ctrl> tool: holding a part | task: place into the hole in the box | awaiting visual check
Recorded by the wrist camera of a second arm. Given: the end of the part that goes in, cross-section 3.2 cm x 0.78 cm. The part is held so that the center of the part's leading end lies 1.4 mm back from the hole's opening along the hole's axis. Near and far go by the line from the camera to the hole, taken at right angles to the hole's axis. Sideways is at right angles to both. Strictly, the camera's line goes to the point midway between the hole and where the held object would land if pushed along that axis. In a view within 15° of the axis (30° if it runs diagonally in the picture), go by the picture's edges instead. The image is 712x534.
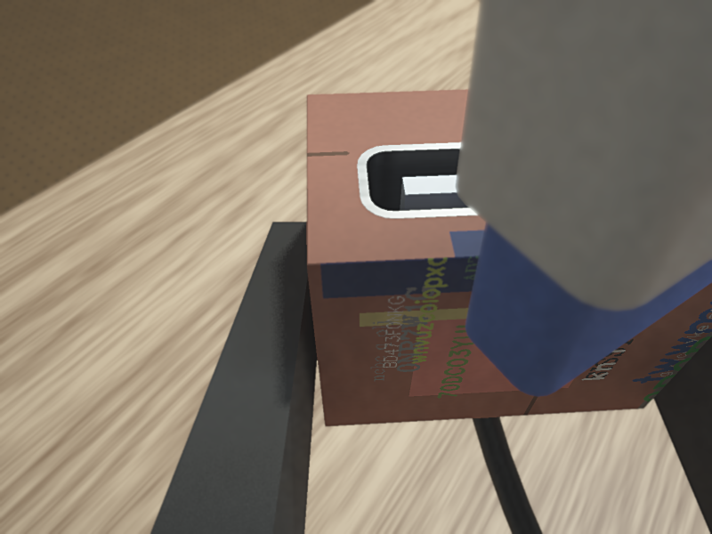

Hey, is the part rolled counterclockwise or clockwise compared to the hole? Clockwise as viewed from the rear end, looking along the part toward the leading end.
counterclockwise

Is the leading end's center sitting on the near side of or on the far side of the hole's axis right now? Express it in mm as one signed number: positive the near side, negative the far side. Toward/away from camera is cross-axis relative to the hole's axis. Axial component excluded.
+7.6

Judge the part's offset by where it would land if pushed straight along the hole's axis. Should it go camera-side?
No.

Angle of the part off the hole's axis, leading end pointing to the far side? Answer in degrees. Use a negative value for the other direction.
0

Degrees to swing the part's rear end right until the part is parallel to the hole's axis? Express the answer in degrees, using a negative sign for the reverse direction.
+3

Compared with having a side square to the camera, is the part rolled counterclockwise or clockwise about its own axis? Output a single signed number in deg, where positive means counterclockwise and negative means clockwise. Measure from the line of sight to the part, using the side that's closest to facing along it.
-20
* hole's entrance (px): (539, 173)
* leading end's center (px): (646, 264)
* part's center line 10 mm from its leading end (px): (704, 161)
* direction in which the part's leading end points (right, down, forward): [0.04, 0.65, 0.76]
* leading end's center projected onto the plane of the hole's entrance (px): (639, 275)
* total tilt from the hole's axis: 3°
